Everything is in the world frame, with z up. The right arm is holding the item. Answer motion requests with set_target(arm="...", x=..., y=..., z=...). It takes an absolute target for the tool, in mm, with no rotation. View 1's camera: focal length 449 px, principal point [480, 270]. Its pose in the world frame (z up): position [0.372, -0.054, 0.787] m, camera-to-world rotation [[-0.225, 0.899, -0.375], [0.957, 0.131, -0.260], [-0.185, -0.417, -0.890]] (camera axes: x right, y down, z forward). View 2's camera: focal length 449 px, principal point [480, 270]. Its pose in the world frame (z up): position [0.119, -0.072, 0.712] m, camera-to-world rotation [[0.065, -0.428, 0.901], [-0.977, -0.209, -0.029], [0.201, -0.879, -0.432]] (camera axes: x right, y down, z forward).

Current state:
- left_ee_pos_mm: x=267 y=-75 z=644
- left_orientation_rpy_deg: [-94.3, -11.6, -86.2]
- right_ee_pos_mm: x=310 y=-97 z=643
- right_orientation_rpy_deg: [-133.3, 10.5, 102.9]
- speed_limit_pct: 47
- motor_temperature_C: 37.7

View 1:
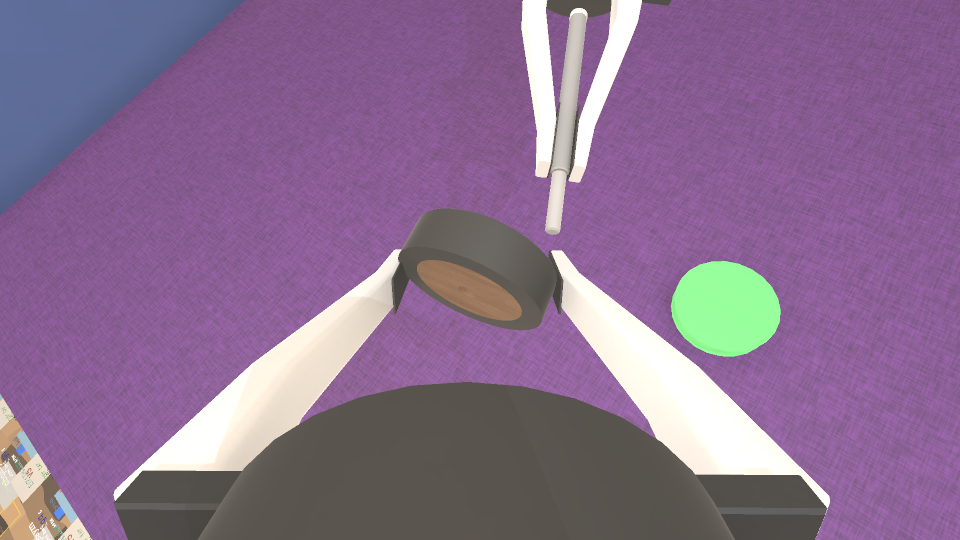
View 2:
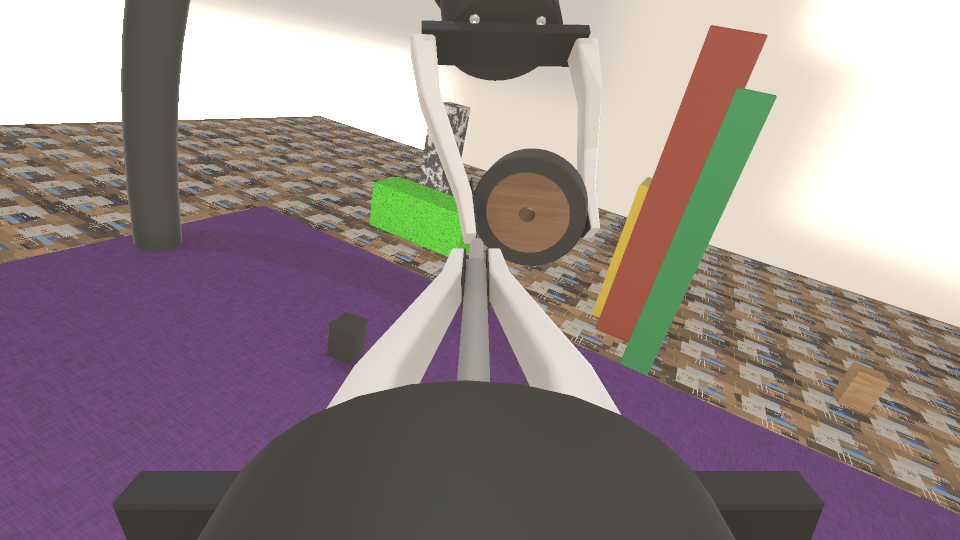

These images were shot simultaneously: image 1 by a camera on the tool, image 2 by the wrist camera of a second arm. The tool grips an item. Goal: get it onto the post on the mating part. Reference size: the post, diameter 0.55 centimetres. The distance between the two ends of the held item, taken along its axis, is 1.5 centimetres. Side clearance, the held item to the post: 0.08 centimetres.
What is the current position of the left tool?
x=267 y=-75 z=644
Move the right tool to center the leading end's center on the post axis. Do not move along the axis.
set_target(arm="right", x=308, y=-77, z=630)
